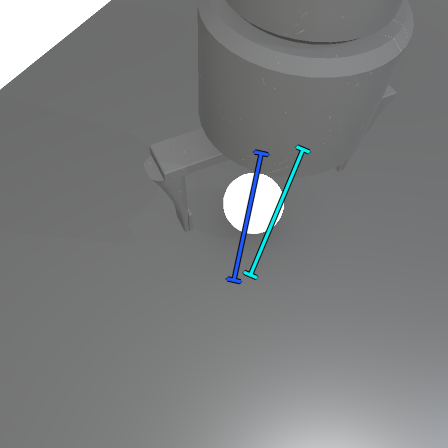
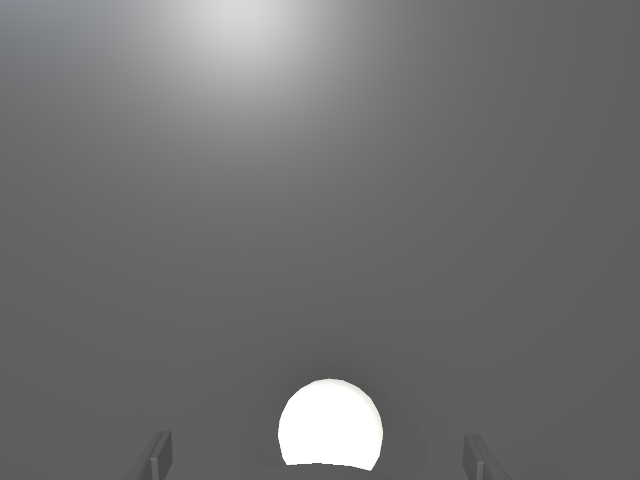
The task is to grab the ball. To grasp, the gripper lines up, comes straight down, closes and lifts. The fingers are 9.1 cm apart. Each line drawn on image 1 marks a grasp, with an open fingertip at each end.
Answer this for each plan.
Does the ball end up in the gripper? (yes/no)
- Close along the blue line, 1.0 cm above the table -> yes
